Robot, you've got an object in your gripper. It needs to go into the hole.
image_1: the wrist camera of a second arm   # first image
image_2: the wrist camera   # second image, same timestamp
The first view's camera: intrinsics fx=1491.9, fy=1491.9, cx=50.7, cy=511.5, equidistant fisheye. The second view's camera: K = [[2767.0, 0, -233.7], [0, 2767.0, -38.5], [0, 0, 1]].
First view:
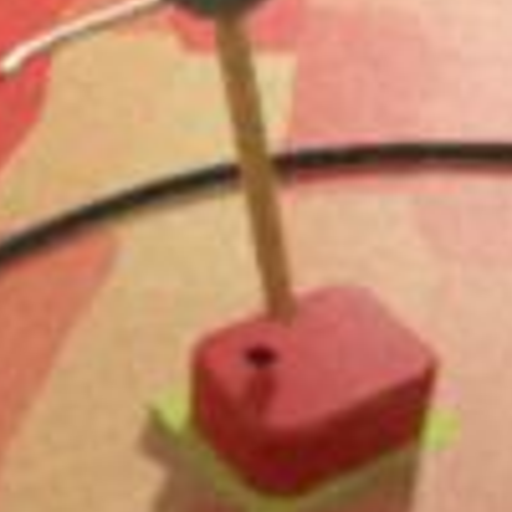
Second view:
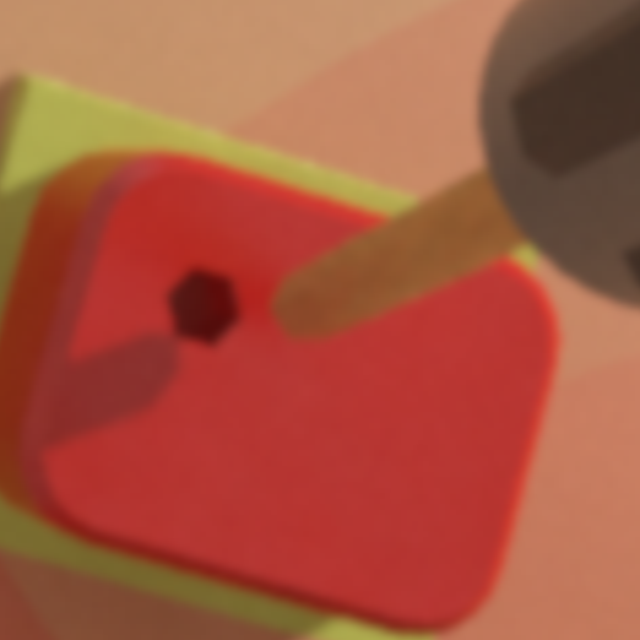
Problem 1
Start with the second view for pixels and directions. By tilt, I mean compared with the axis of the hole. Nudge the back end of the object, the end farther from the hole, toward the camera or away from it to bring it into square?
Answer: Away from it
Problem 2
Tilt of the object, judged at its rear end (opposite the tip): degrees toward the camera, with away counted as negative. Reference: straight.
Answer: 6°
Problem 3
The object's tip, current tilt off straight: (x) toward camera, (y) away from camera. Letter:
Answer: y
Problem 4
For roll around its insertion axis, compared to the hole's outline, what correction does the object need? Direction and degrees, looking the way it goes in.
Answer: Clockwise 18°
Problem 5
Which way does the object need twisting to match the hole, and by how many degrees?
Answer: Clockwise, 18°
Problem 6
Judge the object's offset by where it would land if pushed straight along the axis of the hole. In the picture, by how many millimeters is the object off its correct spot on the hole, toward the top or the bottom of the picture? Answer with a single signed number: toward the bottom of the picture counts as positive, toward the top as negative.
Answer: -1.3 mm
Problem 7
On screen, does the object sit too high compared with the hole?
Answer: Yes
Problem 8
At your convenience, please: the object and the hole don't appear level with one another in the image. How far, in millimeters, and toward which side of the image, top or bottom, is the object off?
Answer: Toward the top, 1.3 mm
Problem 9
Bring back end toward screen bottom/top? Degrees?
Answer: Toward screen bottom, 11°
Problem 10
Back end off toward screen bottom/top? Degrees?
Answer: Toward screen top, 11°
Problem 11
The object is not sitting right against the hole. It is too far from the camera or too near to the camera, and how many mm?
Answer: Too far from the camera, by 5.8 mm.
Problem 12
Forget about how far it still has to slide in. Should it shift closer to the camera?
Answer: Yes
